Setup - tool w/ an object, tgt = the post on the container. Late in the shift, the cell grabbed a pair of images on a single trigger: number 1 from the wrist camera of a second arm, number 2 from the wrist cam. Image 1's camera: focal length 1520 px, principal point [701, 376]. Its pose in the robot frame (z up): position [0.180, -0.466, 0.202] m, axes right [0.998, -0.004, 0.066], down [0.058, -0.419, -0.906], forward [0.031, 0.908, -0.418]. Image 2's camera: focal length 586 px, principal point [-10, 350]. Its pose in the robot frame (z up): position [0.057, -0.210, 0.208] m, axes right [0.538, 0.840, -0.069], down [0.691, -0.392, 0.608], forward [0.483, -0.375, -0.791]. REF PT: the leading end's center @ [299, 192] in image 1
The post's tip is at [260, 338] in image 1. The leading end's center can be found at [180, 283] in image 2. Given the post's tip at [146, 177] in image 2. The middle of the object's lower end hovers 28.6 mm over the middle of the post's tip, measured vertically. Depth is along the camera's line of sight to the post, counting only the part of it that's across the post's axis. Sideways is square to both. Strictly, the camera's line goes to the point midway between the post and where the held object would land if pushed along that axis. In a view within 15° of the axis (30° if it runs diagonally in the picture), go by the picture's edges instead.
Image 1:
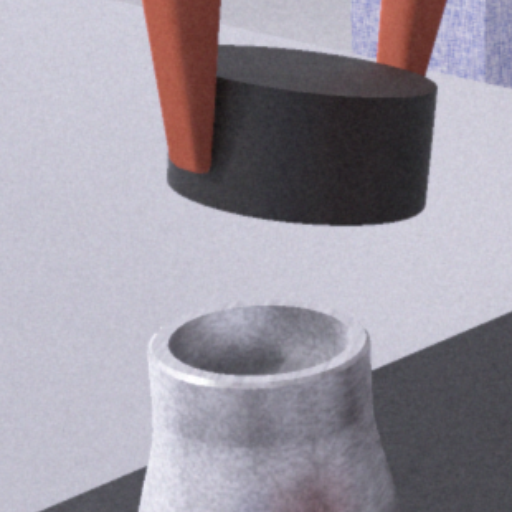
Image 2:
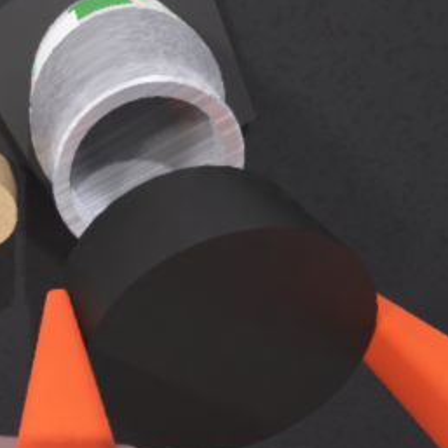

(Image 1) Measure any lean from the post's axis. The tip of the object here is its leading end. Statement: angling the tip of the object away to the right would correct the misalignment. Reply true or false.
true

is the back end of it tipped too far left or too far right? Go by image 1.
right

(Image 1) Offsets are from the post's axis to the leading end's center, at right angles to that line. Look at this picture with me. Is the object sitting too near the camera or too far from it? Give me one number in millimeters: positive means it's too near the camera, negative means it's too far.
+3.9 mm

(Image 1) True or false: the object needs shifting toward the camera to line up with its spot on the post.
False

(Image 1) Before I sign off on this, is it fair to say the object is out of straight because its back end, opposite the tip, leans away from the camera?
Yes
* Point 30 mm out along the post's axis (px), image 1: [250, 178]
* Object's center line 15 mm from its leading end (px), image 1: [305, 105]
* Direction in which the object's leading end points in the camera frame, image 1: [-0.16, 0.94, 0.32]
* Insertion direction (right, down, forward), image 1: [-0.07, 0.91, 0.42]
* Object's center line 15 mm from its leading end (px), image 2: [211, 335]
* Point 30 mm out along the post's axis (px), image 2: [172, 244]
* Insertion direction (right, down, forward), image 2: [0.07, -0.61, 0.79]
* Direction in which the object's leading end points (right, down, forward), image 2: [-0.07, -0.62, 0.78]
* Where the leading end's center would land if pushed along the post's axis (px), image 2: [155, 214]
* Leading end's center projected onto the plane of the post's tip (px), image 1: [306, 345]
